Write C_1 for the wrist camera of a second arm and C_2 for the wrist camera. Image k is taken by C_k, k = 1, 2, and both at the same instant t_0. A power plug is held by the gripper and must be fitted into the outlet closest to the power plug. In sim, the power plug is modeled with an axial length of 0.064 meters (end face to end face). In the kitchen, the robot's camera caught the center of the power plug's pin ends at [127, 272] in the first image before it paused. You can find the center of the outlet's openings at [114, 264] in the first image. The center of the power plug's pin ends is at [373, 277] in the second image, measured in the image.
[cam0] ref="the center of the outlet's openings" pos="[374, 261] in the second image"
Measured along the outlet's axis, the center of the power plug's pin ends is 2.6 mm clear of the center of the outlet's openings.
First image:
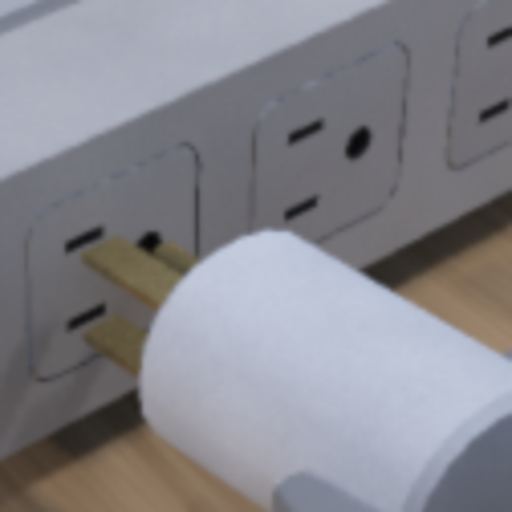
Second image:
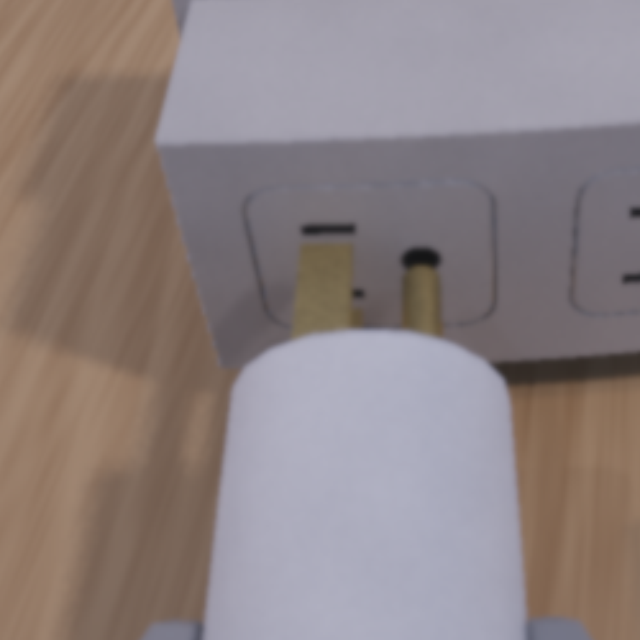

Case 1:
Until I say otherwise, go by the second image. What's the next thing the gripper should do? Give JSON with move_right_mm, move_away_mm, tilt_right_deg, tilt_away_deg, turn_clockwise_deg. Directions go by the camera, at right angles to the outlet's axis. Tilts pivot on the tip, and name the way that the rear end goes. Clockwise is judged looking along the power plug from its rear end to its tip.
{"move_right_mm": 0.0, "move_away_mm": 0.0, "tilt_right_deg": 0, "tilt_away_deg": 0, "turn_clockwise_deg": 0}
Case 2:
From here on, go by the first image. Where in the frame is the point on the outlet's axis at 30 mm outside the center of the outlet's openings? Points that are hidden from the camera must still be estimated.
[270, 364]
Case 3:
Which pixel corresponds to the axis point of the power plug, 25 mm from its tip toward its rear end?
[257, 355]
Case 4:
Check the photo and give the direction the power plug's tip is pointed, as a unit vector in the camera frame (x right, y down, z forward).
[-0.60, -0.48, 0.65]
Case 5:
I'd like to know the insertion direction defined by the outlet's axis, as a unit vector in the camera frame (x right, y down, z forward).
[-0.60, -0.48, 0.65]
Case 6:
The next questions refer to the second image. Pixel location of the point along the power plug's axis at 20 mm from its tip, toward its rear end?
[370, 410]
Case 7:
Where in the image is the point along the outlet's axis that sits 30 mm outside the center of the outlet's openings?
[369, 465]
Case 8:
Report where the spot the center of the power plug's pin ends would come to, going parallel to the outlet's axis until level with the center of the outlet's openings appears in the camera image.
[374, 261]
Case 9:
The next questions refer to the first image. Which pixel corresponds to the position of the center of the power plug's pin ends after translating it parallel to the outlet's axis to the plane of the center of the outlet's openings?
[114, 264]
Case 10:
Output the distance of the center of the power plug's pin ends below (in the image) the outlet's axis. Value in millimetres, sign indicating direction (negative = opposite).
0.0
